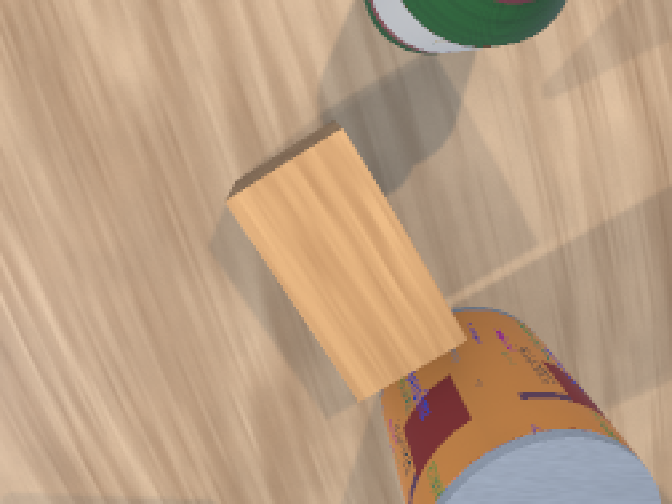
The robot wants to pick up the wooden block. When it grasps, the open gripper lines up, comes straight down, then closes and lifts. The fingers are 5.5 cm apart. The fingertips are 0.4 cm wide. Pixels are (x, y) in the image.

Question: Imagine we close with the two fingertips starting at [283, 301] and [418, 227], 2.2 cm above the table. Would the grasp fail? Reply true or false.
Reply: false
